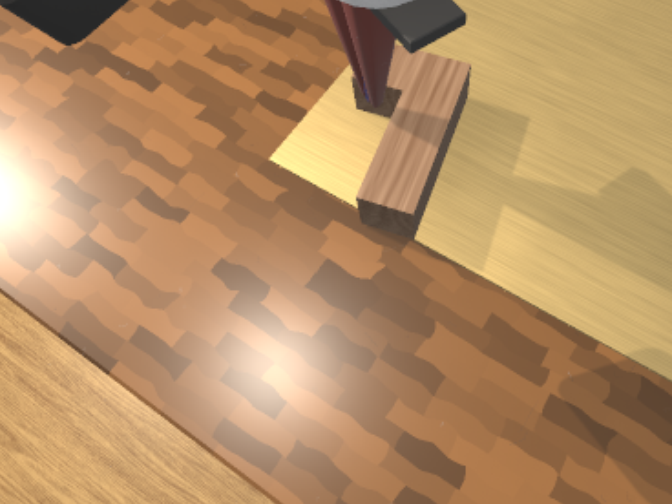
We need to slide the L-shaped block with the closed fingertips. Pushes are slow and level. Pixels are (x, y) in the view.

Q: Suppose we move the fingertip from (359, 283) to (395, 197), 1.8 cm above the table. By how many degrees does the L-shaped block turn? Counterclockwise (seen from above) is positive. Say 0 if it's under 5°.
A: 0
